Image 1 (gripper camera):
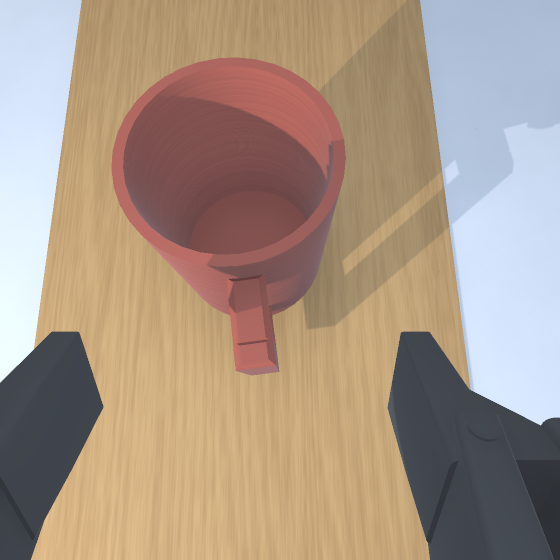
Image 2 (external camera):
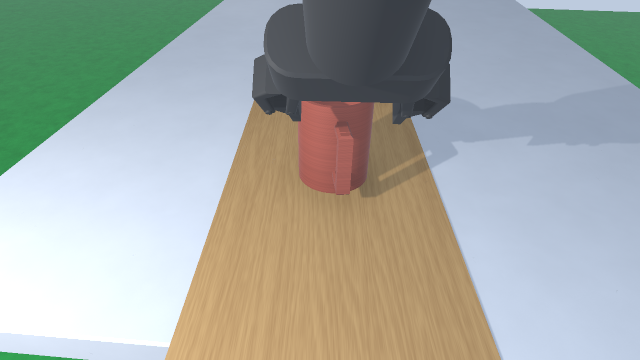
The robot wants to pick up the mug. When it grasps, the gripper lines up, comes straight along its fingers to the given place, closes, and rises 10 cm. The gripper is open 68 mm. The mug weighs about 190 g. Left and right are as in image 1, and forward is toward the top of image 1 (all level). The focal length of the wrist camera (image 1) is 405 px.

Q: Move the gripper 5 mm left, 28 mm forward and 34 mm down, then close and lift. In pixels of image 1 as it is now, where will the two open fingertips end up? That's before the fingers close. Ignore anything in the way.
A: [136, 288] and [345, 288]

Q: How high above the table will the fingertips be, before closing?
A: 69 mm

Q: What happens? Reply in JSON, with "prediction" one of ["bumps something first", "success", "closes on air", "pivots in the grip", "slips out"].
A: {"prediction": "success"}

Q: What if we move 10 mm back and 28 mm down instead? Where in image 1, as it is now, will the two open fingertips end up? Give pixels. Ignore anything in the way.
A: [133, 412] and [370, 412]

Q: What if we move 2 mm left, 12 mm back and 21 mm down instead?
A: [117, 418] and [369, 419]
